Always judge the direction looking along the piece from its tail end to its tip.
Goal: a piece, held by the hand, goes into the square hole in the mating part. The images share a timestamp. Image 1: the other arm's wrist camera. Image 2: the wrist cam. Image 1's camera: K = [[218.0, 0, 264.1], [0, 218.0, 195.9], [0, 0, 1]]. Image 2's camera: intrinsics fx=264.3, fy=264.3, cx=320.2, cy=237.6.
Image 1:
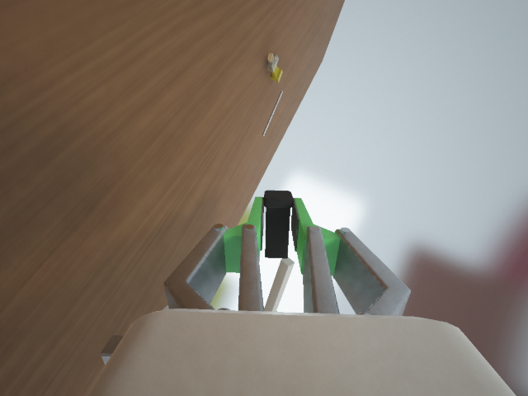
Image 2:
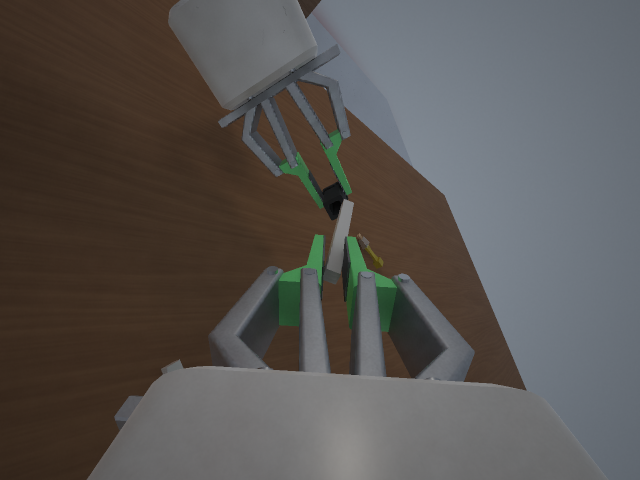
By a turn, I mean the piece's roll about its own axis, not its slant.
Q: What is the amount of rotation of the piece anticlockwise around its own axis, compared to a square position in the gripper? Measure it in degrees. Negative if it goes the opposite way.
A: -16

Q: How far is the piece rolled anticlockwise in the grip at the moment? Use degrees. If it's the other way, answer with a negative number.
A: -16
